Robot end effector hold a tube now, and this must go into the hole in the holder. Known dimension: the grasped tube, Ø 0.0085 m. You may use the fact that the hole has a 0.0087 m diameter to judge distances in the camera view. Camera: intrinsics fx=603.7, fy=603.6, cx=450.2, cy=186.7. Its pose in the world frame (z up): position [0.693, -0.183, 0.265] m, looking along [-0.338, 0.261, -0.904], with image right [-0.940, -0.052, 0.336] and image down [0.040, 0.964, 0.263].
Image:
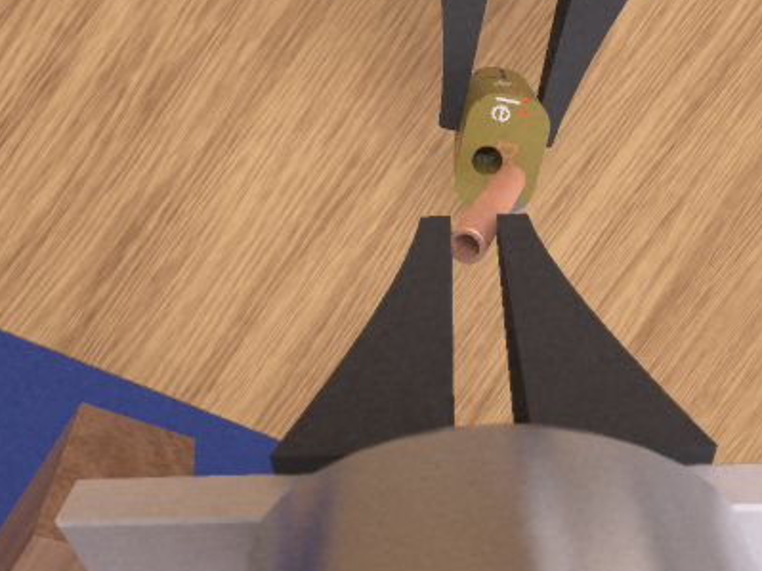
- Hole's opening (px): (487, 160)
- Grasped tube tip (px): (510, 179)
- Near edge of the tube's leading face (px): (507, 164)
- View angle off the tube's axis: 22°
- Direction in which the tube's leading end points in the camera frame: [0.30, -0.33, 0.90]
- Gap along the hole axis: 4.1 mm
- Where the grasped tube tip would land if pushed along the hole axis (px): (509, 174)
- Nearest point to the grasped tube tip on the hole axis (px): (488, 165)
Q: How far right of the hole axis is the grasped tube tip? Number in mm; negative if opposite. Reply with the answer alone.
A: 5.3
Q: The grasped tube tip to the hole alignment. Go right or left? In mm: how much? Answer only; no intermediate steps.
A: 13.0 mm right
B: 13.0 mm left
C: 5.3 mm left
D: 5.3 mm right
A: C
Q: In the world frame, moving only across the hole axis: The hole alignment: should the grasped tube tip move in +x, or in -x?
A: +x
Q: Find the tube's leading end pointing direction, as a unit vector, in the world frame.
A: [-0.60, -0.10, -0.80]
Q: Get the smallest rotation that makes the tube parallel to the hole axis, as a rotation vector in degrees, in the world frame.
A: [1, -17, 1]
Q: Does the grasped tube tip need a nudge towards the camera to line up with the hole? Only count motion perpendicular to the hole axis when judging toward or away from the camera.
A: Yes
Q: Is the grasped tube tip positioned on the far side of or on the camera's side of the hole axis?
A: Far side
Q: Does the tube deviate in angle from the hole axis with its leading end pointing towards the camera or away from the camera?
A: Away
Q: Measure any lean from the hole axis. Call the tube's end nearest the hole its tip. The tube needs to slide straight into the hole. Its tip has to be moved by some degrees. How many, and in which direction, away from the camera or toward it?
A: 4 degrees, toward the camera.
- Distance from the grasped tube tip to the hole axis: 7.6 mm
